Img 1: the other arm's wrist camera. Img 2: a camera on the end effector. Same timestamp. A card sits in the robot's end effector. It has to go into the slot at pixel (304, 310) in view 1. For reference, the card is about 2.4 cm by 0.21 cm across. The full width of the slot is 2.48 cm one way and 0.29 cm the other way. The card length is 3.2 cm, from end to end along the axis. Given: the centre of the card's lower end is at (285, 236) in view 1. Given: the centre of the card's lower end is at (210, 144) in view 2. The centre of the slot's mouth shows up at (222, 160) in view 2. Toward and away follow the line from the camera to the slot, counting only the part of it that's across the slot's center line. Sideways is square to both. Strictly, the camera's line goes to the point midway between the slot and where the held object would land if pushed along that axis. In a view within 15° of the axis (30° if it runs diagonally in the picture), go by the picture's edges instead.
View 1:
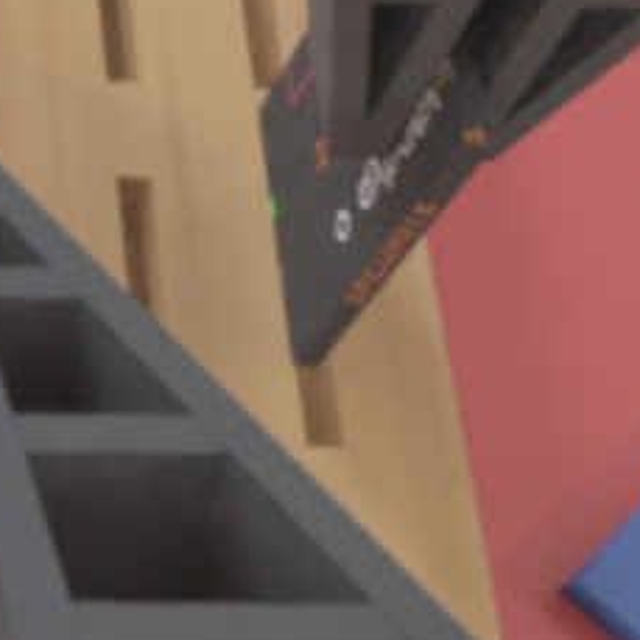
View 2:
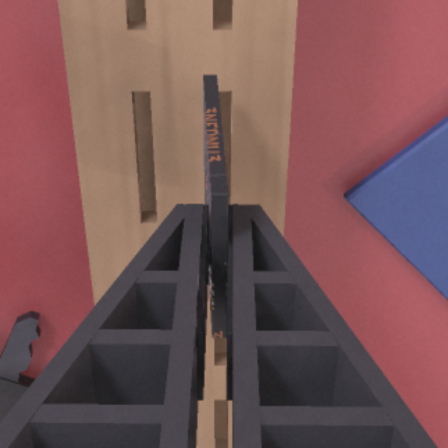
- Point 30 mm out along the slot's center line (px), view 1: (442, 94)
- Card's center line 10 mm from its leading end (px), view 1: (330, 170)
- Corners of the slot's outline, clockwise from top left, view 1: (267, 183), (302, 184), (343, 448), (306, 446)
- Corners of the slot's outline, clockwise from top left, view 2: (213, 91), (231, 91), (230, 222), (213, 222)
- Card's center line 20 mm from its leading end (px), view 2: (215, 217)
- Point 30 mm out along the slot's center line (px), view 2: (225, 271)
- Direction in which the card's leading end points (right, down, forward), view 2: [-0.05, -0.64, 0.77]
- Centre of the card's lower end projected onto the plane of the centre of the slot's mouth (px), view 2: (210, 133)
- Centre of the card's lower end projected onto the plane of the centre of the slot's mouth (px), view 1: (272, 258)
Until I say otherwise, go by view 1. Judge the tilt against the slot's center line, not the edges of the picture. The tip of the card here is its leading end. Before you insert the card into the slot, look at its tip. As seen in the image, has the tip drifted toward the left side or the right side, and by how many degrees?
The left side, 2 degrees
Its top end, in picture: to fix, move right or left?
left
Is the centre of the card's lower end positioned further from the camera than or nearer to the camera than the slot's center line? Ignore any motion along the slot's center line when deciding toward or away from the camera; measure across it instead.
Further
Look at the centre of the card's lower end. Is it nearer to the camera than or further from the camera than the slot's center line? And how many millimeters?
3 mm further
